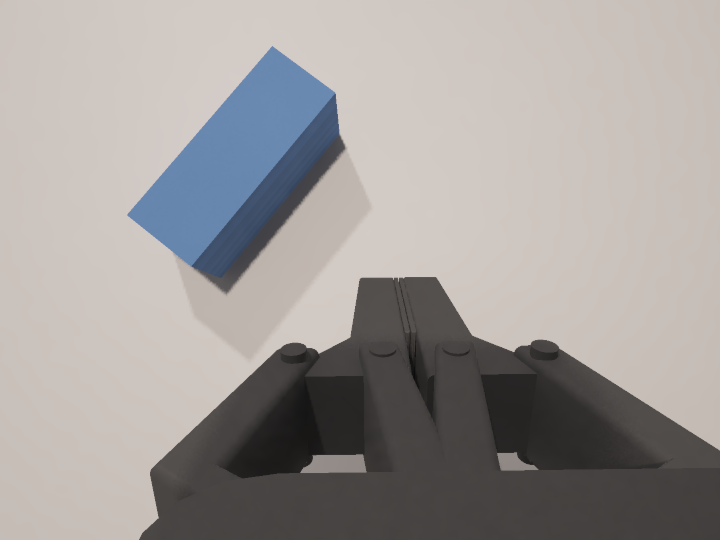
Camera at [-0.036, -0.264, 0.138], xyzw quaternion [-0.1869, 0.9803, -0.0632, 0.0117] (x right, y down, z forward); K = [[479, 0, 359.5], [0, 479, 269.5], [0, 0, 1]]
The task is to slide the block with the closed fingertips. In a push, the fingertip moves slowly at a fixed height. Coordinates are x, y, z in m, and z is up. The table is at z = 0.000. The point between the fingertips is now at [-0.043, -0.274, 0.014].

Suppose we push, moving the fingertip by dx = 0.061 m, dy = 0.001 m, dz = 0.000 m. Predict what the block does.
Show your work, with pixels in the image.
The push goes from [397, 306] to [181, 225].
In the image, it goes mostly left.
The center of mass is at [244, 169].
The push's line passes below the center of mass.
Pushing left, below the center of mass, turns it clockwise.
Answer: It slides, and turns clockwise by about 40° (seen from above).
